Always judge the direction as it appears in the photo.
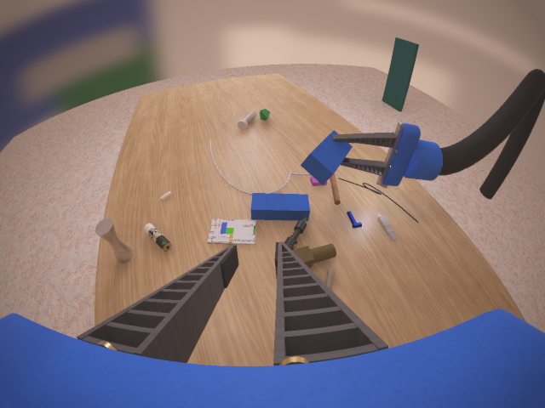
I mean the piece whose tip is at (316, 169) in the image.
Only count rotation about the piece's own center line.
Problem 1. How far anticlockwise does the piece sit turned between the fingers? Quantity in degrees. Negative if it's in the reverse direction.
-25
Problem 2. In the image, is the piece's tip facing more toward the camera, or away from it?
toward
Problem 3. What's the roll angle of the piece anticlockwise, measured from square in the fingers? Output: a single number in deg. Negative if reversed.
-25
